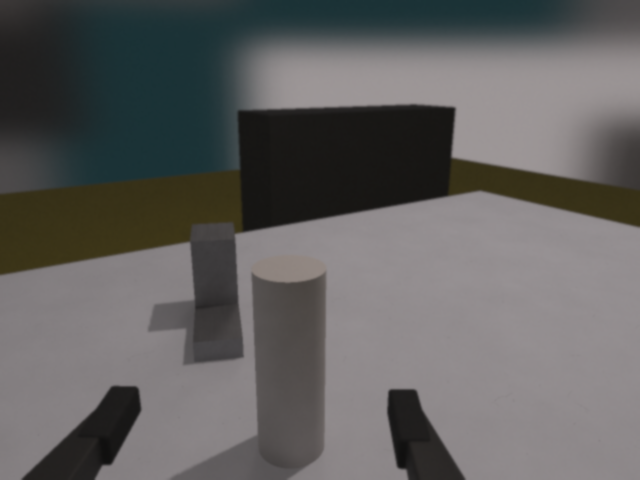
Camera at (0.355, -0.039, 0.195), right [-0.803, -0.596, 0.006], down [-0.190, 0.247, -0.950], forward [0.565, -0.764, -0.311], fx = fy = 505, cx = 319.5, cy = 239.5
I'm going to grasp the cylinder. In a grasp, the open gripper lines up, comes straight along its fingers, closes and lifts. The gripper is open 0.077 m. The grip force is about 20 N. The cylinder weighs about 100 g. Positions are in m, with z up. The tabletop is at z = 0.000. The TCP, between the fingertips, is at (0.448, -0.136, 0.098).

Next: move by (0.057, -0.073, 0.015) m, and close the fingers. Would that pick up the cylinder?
No.

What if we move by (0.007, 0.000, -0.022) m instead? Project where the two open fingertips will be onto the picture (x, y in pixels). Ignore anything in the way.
(135, 447) and (366, 449)

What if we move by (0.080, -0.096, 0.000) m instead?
(204, 260) and (345, 261)
